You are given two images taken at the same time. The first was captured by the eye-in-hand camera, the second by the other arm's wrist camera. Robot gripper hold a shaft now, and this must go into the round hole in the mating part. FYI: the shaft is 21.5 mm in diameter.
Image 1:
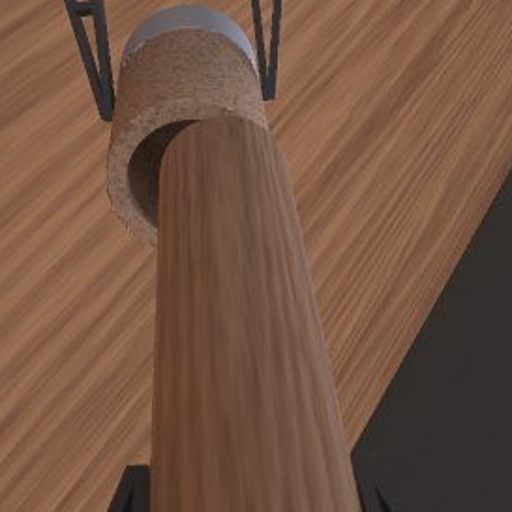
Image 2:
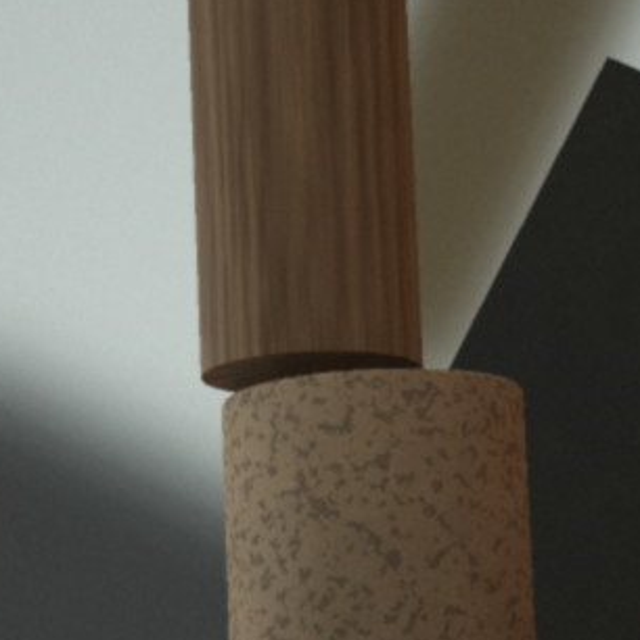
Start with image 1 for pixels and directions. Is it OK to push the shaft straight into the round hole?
Not yet. Shift the shaft 6 mm to the left and 1 mm further from the camera. Then slide it straight in.
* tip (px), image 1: (223, 176)
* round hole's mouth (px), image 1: (190, 180)
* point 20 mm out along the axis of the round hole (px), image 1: (191, 234)
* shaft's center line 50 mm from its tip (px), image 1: (237, 338)
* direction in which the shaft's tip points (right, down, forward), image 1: [0.01, -0.54, 0.84]
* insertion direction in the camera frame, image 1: [0.01, -0.54, 0.84]
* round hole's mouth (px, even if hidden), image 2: (371, 399)
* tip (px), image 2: (311, 375)
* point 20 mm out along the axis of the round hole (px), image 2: (362, 198)
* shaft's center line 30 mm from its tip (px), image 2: (299, 74)
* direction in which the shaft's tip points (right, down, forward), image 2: [0.04, 1.00, -0.06]
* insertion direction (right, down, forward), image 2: [0.04, 1.00, -0.06]
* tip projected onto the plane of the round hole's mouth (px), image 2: (312, 399)
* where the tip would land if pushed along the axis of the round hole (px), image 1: (222, 170)
